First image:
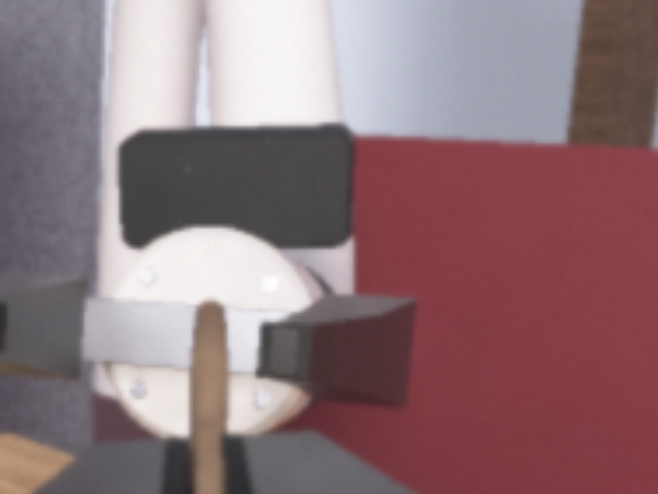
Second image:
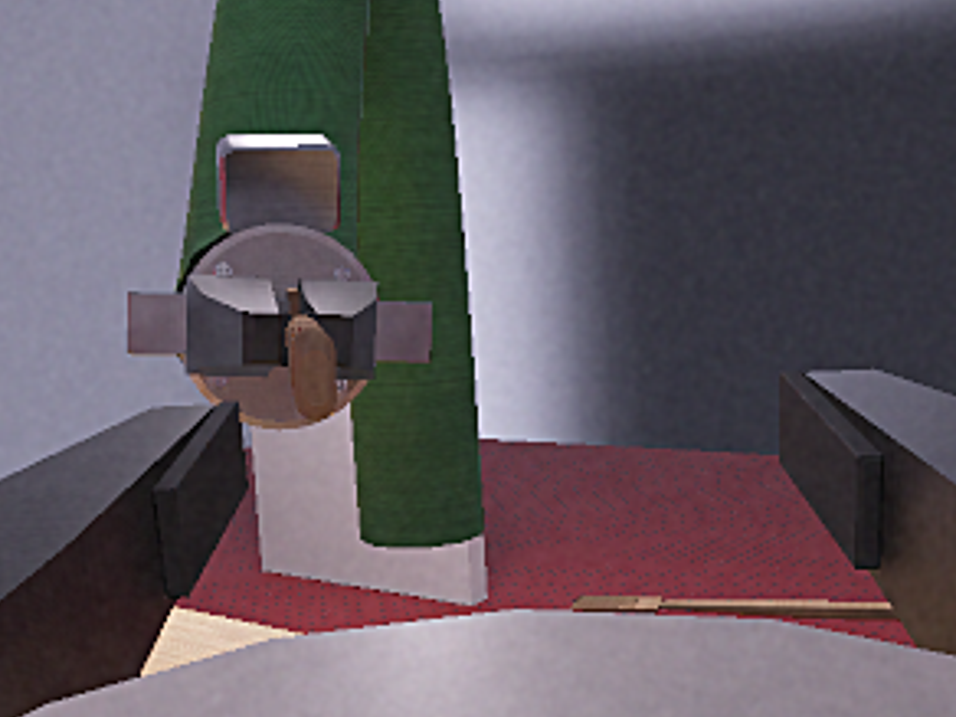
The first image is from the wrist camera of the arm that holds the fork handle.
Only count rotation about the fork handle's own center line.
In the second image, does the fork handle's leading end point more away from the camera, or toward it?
toward

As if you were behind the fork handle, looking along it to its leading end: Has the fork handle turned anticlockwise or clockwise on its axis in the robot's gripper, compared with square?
clockwise

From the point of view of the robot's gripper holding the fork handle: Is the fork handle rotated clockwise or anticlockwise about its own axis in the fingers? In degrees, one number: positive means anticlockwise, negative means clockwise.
-4
